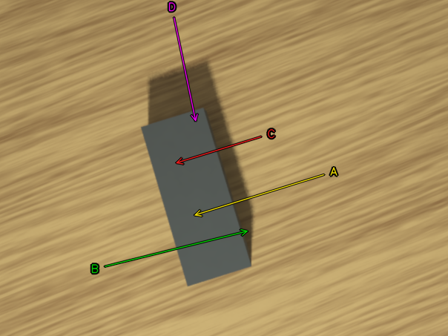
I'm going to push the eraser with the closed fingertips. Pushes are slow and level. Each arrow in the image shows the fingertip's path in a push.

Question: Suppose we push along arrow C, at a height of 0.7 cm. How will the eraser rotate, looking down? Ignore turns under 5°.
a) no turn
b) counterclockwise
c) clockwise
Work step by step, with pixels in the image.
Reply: The push goes from (261, 136) to (176, 162).
In the image, it goes mostly left.
The center of mass is at (197, 194).
The push's line passes above the center of mass.
Pushing left, above the center of mass, turns it counterclockwise.
Answer: b
